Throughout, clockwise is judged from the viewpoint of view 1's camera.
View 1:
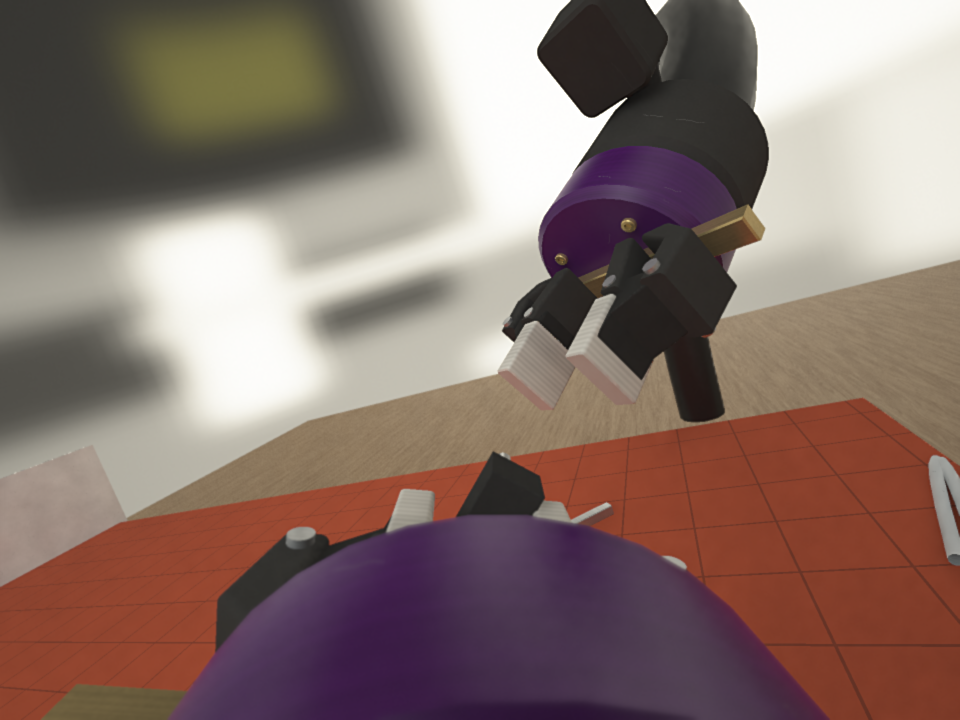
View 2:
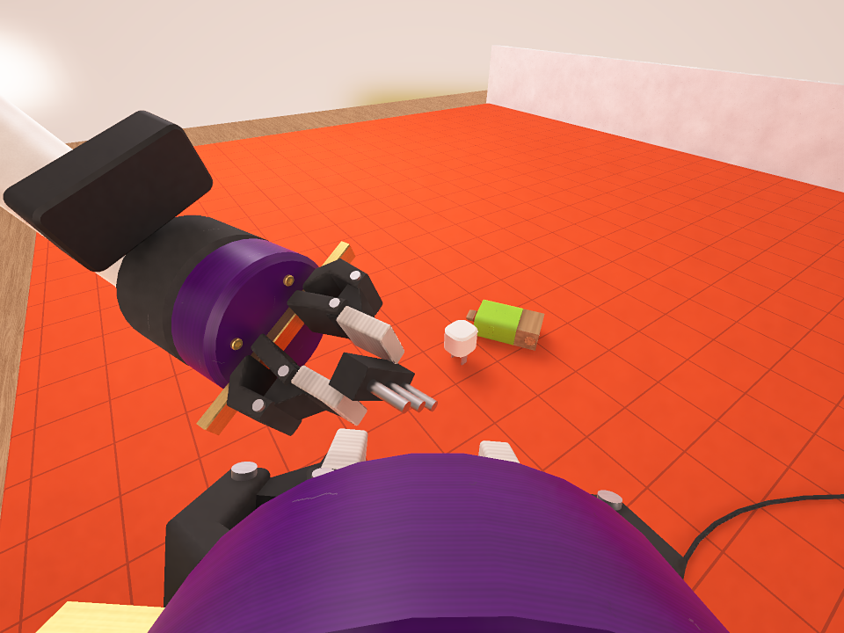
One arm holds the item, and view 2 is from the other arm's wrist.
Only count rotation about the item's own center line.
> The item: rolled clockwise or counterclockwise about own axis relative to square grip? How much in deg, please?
Clockwise, 22°
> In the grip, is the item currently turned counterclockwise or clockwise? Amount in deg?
Clockwise, 22°
